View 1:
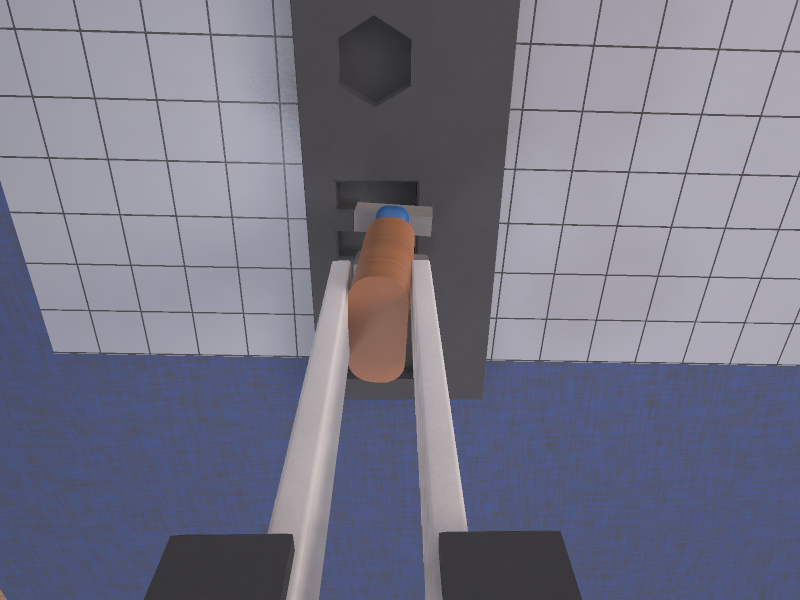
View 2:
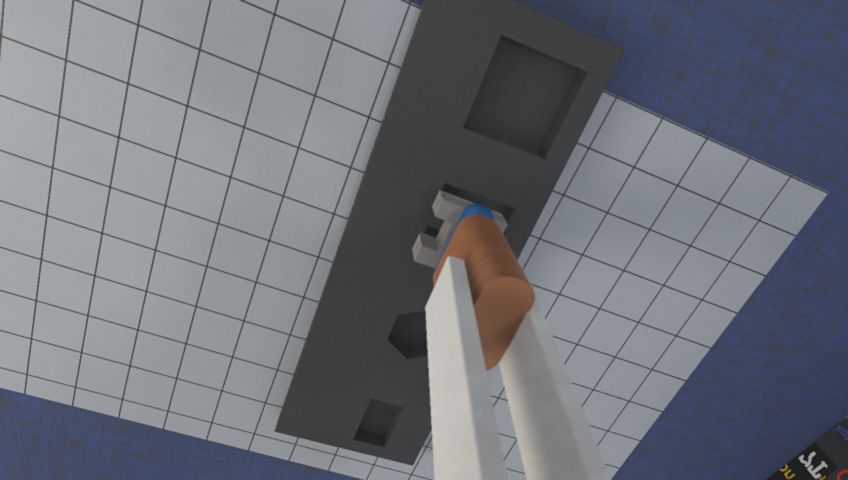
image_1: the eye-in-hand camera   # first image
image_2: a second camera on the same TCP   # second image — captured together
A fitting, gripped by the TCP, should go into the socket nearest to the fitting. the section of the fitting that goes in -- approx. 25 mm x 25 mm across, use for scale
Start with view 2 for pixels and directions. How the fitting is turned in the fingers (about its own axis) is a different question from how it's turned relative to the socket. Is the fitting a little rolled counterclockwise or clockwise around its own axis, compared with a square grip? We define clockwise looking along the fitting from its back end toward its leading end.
Clockwise
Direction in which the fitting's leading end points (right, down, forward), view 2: [-0.11, -0.44, 0.89]
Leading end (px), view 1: [393, 237]
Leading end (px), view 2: [456, 230]
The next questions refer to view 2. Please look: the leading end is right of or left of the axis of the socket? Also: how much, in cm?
Left, 0.4 cm
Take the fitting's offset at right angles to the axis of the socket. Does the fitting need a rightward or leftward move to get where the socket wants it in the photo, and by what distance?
Rightward, 4 mm
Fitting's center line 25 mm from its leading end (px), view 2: [467, 261]
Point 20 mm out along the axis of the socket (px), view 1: [375, 243]
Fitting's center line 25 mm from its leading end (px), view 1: [388, 269]
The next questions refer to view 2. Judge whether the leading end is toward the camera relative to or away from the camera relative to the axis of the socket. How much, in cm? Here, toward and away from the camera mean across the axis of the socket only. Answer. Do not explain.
Toward, 0.5 cm
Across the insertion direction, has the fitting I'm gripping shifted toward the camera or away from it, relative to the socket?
It has shifted toward the camera.
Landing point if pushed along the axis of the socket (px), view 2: [453, 219]
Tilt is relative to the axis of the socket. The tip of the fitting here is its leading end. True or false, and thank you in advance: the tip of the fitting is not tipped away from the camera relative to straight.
True
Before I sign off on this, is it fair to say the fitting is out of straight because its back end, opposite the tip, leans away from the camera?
Yes
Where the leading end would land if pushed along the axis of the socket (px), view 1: [393, 226]
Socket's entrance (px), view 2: [466, 229]
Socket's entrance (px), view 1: [376, 221]
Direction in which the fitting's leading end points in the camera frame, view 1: [0.06, -0.48, 0.88]
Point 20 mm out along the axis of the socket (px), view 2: [472, 251]
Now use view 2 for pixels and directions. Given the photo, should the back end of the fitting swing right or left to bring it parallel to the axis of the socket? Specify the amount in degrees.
Left, 3.1°
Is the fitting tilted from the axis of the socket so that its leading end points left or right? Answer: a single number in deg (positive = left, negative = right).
3.1
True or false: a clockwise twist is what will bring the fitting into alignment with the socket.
False
